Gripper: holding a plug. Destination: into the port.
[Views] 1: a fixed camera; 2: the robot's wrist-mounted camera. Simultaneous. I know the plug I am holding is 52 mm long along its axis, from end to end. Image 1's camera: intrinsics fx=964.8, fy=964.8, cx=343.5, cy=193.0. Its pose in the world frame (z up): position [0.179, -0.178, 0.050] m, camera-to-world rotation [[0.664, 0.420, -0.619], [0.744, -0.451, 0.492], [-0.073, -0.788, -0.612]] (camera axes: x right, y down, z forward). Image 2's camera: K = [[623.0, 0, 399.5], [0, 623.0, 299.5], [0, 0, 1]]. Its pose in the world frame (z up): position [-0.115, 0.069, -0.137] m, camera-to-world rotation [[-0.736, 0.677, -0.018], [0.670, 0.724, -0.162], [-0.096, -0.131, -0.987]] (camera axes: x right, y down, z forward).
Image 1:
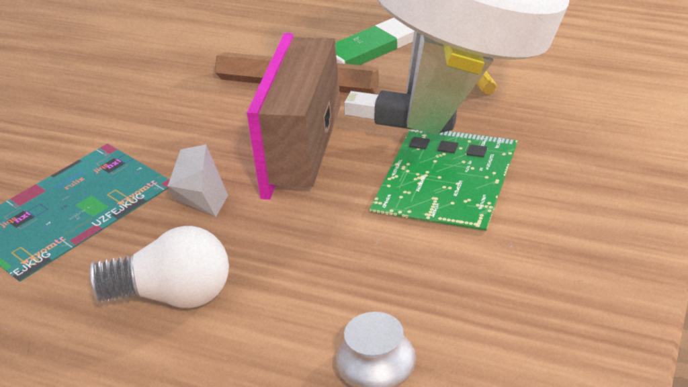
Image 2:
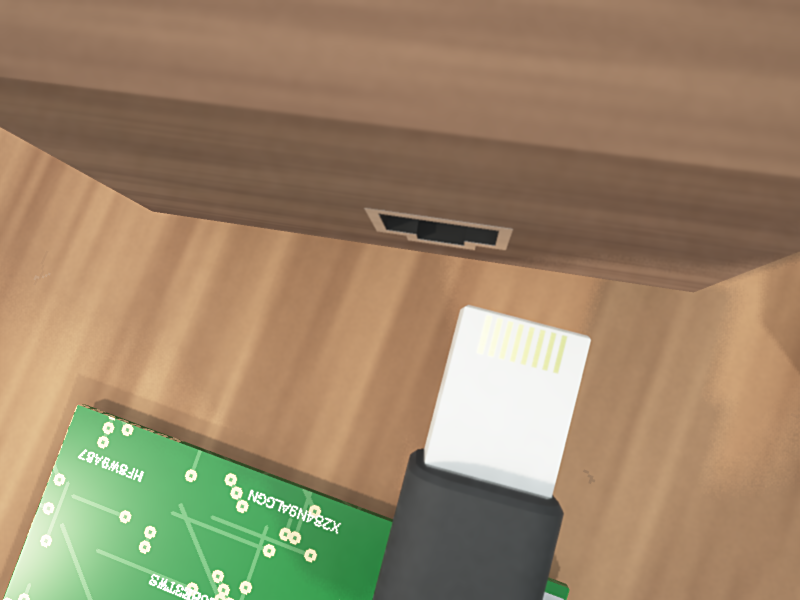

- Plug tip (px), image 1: (347, 102)
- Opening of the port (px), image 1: (327, 116)
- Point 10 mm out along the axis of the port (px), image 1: (348, 117)
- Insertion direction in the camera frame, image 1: [-0.98, -0.05, 0.19]
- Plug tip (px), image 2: (522, 321)
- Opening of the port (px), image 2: (439, 230)
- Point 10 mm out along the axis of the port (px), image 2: (423, 326)
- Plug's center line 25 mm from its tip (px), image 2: (456, 579)
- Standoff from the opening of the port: 8.1 mm
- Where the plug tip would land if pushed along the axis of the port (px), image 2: (534, 238)
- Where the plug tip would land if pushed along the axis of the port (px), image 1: (330, 102)
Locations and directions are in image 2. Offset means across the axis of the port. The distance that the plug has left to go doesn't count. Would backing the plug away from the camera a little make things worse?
No
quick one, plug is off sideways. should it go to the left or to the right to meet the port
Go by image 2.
to the left
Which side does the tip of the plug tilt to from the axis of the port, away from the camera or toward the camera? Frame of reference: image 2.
Toward
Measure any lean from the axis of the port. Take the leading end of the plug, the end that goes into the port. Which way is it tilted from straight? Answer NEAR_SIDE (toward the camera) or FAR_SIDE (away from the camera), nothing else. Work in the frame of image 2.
NEAR_SIDE
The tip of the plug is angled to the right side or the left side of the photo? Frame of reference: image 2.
It is angled to the right side.
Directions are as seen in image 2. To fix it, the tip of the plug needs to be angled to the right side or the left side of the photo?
It needs to be angled to the left side.
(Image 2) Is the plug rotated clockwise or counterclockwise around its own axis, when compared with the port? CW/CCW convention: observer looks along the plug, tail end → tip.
Clockwise
